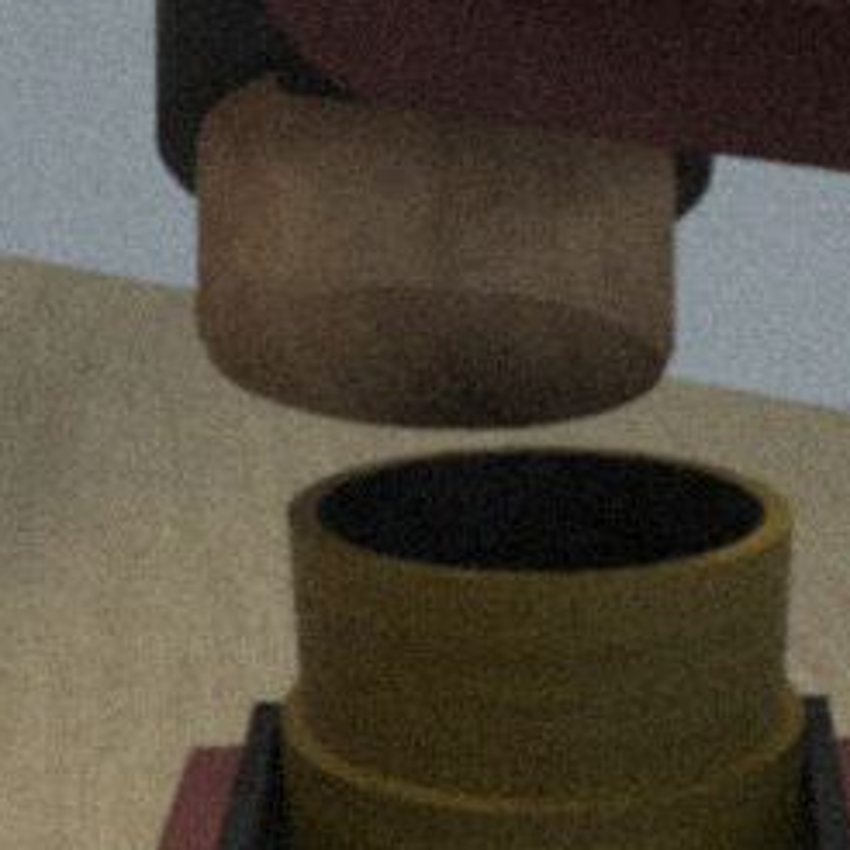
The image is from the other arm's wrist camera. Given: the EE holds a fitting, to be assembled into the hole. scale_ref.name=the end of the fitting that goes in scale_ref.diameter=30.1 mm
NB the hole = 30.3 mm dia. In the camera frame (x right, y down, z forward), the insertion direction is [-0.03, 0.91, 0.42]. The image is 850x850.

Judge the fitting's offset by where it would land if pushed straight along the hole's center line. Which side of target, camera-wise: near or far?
Near.
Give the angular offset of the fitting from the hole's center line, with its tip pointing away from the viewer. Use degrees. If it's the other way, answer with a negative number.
-29
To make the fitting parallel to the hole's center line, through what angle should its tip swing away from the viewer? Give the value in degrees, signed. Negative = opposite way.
29
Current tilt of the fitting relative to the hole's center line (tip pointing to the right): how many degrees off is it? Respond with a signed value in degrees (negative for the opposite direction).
-1
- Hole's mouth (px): (542, 505)
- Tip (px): (440, 367)
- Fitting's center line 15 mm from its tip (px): (440, 139)
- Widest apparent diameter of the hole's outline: 449 px
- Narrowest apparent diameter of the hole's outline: 122 px
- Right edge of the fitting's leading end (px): (663, 373)
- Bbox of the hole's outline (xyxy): [315, 451, 764, 573]
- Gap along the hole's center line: 9.8 mm
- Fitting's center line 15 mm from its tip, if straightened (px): (431, 115)
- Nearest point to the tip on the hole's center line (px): (540, 359)
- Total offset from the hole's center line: 7.0 mm
